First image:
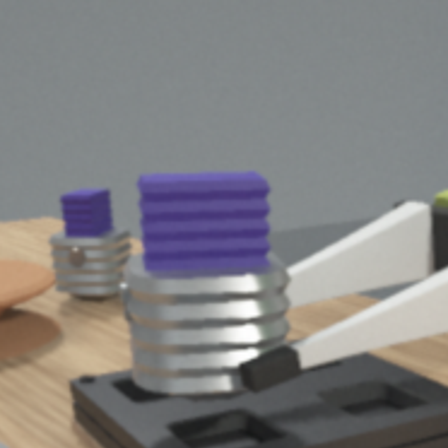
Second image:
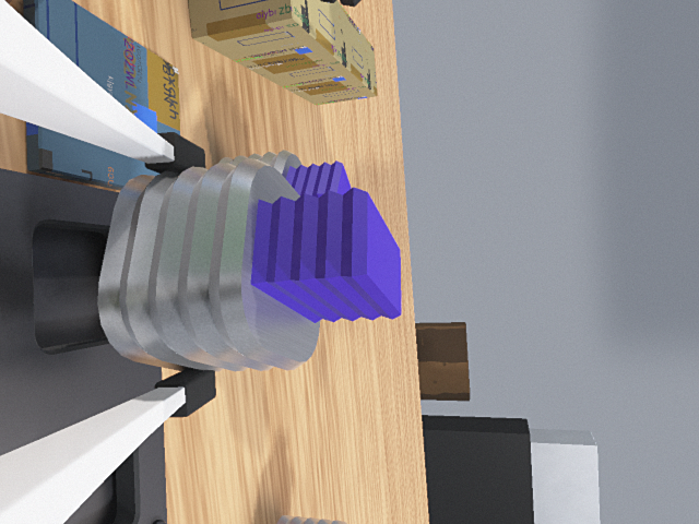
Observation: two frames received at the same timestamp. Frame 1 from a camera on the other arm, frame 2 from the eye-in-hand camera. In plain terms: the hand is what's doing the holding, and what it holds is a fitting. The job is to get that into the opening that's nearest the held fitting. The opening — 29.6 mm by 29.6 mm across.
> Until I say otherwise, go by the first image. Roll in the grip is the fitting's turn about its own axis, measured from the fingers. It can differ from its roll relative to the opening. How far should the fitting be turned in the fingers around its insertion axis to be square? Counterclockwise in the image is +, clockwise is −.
19°

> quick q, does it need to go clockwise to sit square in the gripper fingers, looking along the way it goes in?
no

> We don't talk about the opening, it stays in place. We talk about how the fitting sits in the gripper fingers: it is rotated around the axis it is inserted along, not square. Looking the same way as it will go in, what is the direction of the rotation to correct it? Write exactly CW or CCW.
CCW

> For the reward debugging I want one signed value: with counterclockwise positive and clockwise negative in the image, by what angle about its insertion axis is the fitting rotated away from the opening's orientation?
-19°

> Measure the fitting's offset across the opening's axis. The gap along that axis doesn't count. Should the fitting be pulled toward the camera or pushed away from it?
pushed

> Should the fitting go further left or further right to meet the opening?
right

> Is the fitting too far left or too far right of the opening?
left

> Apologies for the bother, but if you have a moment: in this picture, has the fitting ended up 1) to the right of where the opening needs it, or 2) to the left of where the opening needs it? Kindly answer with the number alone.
2
